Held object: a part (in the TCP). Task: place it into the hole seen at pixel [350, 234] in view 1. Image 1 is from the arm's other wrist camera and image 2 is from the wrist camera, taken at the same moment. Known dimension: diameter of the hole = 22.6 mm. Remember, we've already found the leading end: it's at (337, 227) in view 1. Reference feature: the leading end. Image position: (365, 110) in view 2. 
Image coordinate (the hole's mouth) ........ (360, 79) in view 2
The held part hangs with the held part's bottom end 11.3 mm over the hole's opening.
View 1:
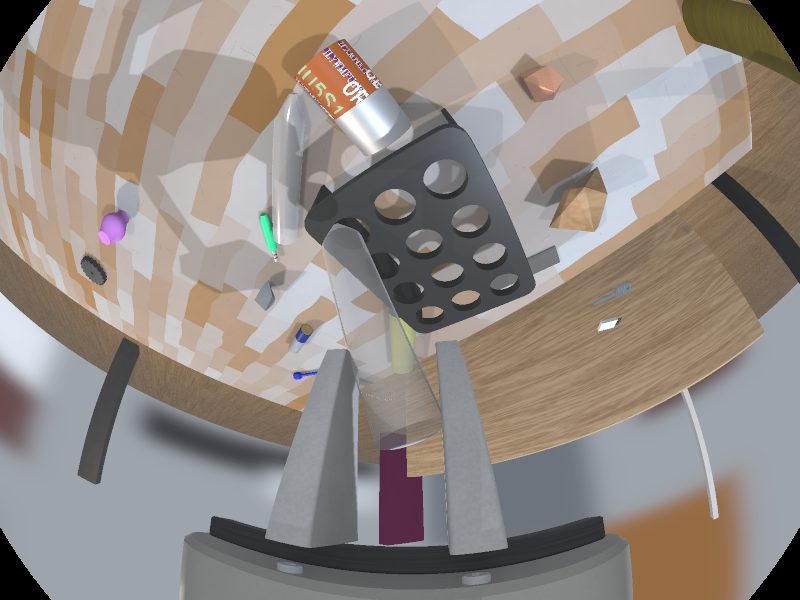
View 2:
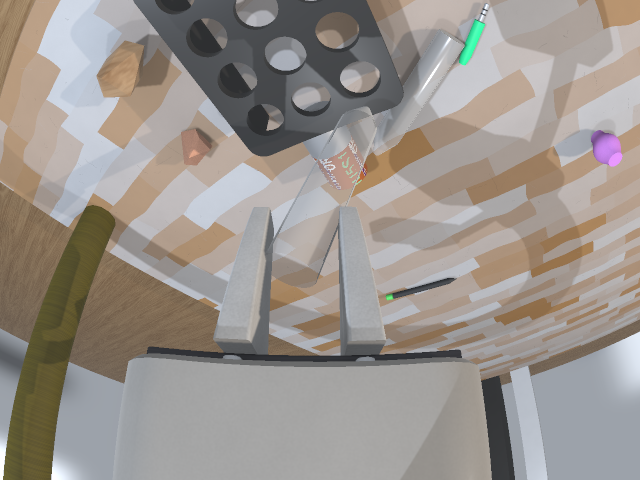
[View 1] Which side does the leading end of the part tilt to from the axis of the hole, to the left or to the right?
left

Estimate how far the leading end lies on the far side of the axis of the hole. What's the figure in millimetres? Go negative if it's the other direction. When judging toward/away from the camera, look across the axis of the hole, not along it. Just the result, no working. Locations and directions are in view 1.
-11

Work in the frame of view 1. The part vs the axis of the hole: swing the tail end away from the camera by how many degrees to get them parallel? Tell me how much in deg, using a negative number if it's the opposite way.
+9.6

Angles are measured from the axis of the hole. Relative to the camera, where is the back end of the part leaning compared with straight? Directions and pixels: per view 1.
Toward the camera

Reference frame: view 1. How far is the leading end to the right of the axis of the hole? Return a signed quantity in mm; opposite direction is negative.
-8
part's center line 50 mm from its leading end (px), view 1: (358, 291)
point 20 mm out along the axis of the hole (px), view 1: (346, 257)
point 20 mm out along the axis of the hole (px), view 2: (364, 96)
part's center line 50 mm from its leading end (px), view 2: (339, 165)
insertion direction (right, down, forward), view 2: [0.00, -0.78, 0.62]
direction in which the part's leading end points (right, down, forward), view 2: [0.33, -0.75, 0.57]
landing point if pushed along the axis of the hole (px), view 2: (363, 100)
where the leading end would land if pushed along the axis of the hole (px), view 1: (340, 215)
